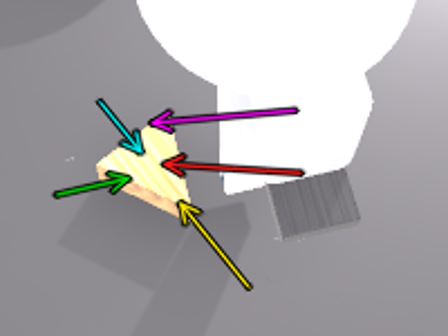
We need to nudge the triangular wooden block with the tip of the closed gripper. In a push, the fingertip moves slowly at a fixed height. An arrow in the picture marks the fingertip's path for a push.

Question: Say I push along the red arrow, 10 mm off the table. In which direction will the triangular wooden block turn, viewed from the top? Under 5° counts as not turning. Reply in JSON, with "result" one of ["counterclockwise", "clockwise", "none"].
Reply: {"result": "none"}
